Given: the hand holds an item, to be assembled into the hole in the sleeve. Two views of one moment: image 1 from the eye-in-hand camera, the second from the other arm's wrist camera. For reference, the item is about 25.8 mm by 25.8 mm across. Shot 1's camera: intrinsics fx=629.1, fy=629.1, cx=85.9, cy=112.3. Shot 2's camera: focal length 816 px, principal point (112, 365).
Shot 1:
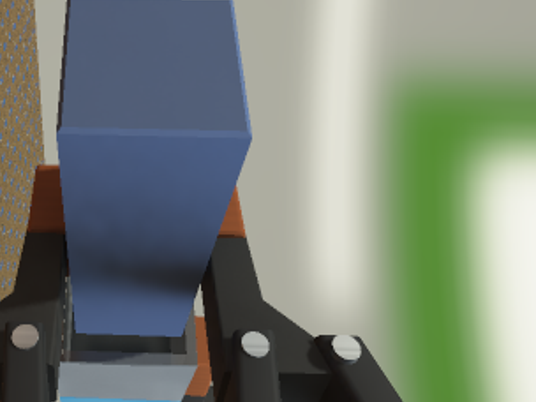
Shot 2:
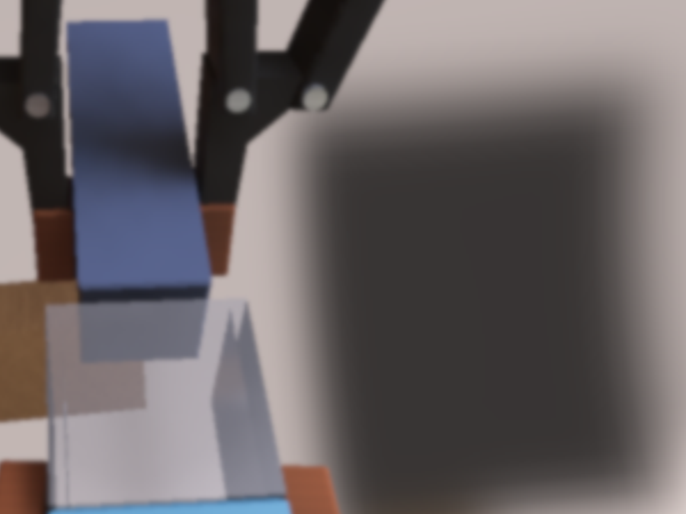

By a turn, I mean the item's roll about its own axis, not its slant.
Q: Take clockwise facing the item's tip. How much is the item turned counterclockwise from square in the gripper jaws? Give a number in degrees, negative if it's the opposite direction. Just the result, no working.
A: 0
